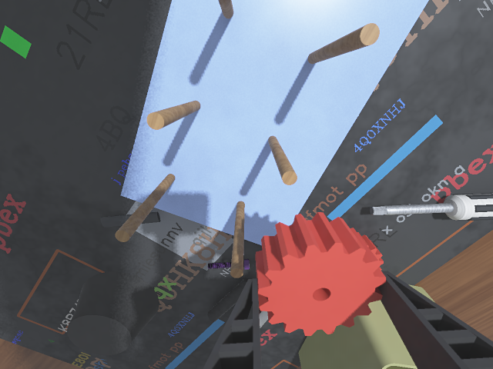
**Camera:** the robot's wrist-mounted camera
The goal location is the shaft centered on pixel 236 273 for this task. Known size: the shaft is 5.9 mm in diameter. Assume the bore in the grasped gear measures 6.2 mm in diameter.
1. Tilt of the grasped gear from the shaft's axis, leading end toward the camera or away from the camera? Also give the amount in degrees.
toward, 0.5°
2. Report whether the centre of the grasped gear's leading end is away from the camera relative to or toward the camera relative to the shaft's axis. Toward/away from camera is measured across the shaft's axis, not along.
toward
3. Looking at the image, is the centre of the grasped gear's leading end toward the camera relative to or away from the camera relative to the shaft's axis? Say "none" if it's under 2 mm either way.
toward
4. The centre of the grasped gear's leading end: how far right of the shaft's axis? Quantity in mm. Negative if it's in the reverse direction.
31.6
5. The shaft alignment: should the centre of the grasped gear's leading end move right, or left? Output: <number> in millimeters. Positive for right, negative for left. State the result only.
-31.6
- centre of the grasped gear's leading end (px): x=308, y=257
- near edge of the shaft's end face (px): x=235, y=268
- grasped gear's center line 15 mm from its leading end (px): x=319, y=288
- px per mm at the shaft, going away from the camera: 1.7
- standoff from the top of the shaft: 7.2 mm
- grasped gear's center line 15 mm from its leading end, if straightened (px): x=318, y=288
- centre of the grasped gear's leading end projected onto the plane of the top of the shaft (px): x=303, y=245
